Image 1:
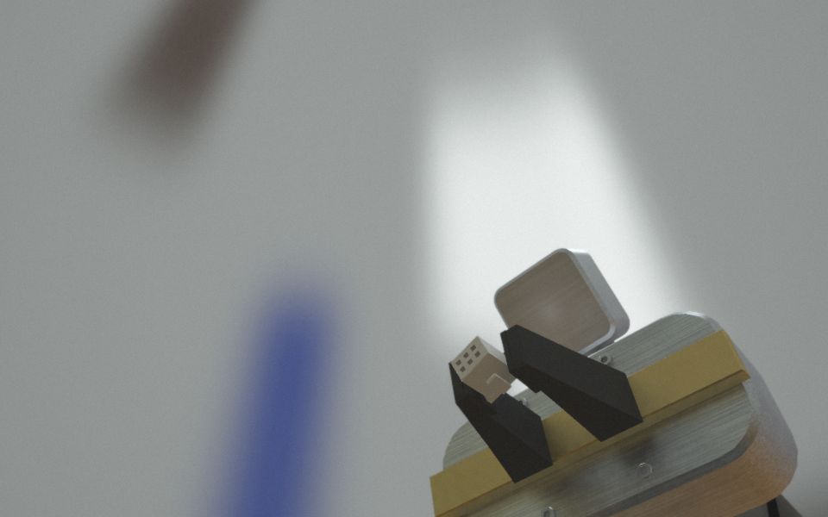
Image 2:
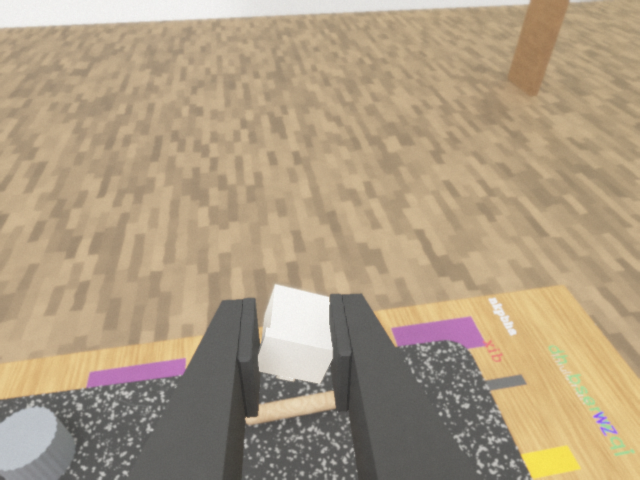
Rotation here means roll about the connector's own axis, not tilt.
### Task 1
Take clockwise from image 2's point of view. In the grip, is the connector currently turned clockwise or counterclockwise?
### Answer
clockwise
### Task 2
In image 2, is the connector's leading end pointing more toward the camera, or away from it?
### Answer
away
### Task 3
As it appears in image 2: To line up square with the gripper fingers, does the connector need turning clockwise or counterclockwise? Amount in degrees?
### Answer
counterclockwise, 18°
